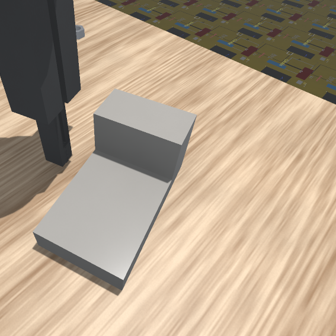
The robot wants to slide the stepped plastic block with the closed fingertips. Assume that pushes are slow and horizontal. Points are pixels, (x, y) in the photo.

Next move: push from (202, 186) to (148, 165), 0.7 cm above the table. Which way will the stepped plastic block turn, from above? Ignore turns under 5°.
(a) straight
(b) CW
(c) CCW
c
